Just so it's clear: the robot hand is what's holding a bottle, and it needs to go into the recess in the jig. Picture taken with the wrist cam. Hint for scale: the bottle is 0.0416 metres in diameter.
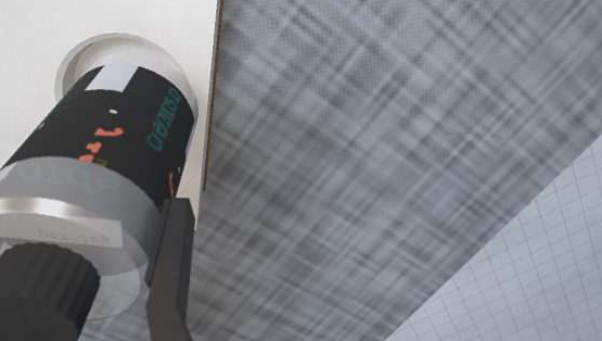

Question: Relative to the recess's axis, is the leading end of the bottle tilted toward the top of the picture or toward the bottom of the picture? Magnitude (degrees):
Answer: Up, 12 degrees
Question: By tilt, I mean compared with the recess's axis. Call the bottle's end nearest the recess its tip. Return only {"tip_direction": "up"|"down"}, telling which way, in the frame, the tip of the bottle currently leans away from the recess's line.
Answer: {"tip_direction": "up"}
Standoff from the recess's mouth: 10.6 mm
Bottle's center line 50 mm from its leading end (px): (89, 201)
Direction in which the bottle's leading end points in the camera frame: [-0.02, -0.57, 0.82]
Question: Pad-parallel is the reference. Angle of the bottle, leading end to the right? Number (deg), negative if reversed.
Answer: -1
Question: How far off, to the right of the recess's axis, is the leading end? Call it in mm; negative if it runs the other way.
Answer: 8.6
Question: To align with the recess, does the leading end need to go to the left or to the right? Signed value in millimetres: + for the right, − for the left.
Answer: -8.6
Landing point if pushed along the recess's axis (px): (147, 95)
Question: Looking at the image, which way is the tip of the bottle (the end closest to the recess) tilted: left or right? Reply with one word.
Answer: right
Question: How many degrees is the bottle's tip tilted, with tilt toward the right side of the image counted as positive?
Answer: 5°
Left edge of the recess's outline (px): (61, 102)
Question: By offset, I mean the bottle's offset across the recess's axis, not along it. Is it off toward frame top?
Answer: Yes
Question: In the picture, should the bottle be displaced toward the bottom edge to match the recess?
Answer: Yes
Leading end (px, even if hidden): (141, 103)
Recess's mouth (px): (125, 100)
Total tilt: 13 degrees
